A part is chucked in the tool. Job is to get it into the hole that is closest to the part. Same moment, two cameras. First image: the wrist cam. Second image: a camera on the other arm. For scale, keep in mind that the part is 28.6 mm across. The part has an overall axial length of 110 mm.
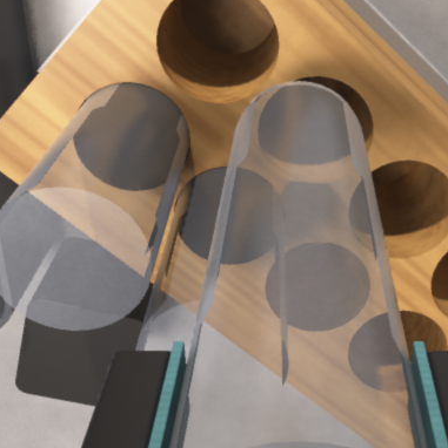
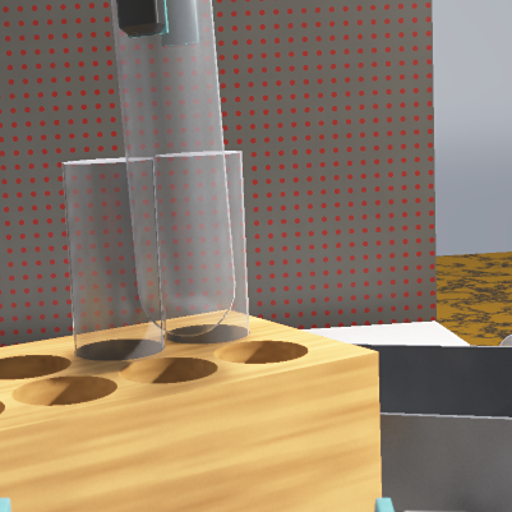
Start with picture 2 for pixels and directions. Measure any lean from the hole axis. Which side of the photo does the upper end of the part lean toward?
The left.

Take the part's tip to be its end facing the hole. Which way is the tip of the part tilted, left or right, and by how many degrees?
Right, 2.1 degrees

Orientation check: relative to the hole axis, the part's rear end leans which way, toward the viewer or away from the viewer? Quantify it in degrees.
Away, 2.7°

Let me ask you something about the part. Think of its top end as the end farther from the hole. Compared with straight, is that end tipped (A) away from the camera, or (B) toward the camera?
A

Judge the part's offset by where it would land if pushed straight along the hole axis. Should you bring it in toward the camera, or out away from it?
In toward the camera

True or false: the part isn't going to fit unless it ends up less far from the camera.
True

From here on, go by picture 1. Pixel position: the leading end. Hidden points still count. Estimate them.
[298, 122]

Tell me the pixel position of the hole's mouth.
[315, 132]

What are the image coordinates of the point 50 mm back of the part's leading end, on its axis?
[298, 231]

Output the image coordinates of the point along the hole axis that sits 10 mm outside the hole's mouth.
[318, 146]

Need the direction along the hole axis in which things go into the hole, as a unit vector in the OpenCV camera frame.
[-0.03, -0.39, 0.92]

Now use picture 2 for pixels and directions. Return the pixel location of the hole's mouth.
[168, 369]

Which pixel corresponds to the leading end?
[190, 334]

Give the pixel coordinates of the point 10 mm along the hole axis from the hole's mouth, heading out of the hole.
[166, 336]

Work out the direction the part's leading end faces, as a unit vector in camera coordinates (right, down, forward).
[0.09, 0.99, 0.10]

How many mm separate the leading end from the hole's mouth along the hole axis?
10 mm

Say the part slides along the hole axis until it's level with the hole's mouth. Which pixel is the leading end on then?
[192, 366]

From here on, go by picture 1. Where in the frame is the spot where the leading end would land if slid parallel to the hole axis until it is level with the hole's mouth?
[297, 109]

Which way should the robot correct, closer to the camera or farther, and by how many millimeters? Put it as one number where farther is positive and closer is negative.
+7 mm
